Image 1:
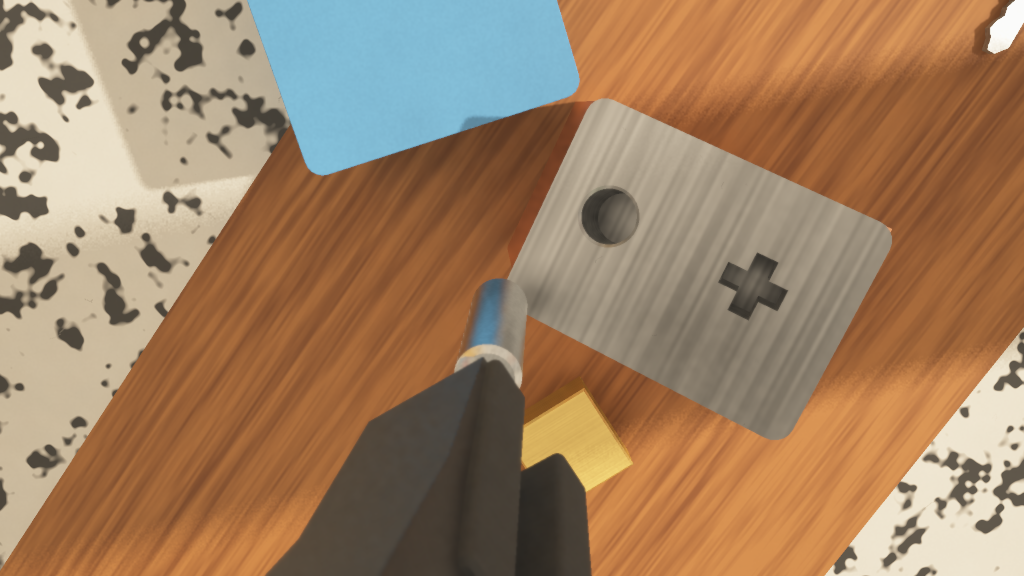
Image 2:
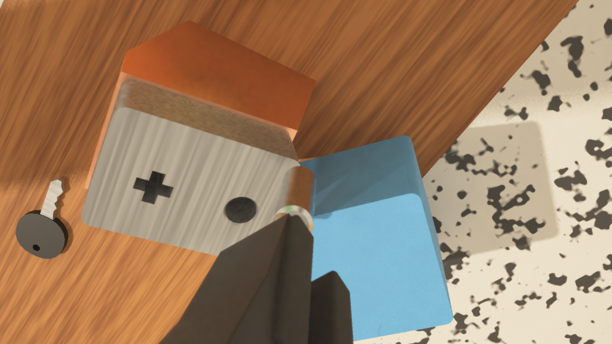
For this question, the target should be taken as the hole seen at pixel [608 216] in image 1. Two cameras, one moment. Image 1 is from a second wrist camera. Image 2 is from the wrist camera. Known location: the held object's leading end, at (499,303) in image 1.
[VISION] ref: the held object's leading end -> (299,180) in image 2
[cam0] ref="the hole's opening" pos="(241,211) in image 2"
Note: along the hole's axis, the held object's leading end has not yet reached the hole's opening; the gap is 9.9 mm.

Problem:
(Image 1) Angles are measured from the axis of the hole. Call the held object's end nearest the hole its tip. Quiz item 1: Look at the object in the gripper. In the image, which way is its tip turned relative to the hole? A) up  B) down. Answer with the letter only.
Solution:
A
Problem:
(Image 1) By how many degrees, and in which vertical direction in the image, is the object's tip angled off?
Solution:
14° up
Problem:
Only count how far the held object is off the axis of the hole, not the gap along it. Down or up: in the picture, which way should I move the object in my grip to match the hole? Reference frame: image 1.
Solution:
up
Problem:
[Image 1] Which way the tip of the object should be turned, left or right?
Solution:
It should be turned to the right.
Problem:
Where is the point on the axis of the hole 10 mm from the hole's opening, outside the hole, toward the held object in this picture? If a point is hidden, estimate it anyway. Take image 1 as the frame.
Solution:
(599,215)
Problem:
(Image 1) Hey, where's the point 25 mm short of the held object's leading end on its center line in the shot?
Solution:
(491,355)
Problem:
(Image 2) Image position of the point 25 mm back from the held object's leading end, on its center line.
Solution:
(294,211)
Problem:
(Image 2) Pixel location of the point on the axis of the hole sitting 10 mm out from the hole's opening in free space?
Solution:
(243,230)
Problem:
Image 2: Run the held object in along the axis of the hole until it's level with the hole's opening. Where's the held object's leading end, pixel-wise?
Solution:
(294,164)
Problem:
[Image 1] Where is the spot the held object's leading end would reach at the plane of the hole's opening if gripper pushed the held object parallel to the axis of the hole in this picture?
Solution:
(514,299)
